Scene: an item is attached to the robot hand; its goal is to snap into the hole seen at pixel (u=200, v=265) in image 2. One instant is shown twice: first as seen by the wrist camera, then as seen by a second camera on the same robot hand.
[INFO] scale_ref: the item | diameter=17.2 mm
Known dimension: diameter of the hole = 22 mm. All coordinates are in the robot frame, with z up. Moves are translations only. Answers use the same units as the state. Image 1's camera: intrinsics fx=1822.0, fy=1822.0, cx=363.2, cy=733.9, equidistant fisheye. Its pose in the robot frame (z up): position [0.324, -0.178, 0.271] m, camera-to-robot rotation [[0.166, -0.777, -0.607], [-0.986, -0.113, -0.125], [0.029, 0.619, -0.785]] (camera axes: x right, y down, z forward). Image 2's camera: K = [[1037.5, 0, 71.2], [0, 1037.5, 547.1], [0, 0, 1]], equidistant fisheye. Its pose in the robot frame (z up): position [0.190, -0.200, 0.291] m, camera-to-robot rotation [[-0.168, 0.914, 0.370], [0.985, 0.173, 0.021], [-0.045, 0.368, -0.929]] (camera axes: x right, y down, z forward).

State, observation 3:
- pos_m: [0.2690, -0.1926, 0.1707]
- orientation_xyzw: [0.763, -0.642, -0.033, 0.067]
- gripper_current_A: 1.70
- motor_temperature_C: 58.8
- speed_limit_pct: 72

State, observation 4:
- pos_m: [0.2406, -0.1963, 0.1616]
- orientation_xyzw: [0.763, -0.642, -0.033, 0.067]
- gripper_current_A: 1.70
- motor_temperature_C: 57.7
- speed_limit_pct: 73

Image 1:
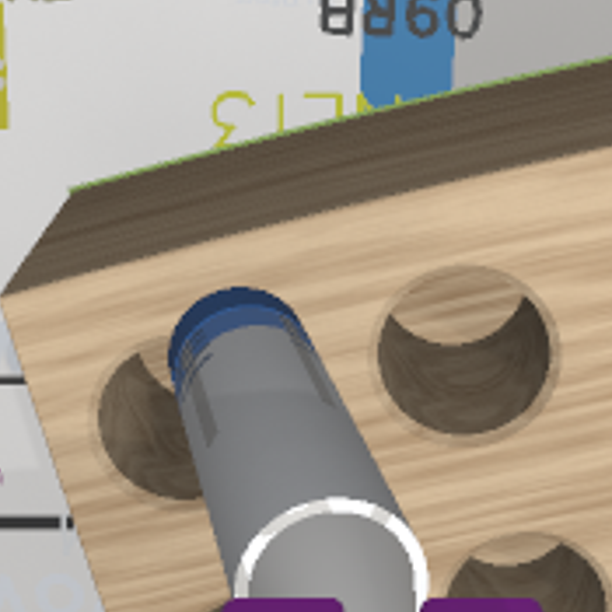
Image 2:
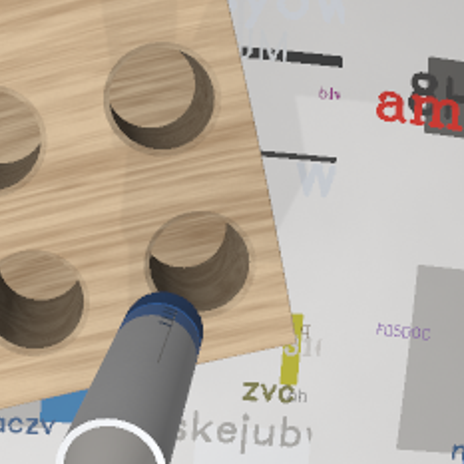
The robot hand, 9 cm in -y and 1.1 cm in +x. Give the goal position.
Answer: [0.2516, -0.2863, 0.1616]
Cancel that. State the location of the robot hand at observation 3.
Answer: [0.2690, -0.1926, 0.1707]
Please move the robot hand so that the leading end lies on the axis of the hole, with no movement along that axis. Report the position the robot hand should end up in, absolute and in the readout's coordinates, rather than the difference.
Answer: [0.2273, -0.1903, 0.1631]
